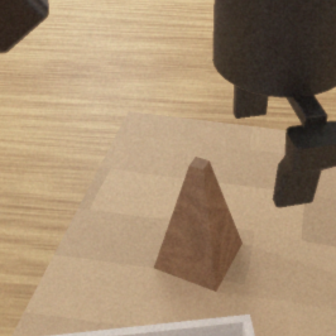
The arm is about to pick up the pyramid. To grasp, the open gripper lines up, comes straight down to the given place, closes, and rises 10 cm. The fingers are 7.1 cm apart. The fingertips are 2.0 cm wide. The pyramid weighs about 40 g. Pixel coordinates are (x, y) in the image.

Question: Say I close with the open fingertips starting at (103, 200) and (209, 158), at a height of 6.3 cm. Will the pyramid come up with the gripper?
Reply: No.
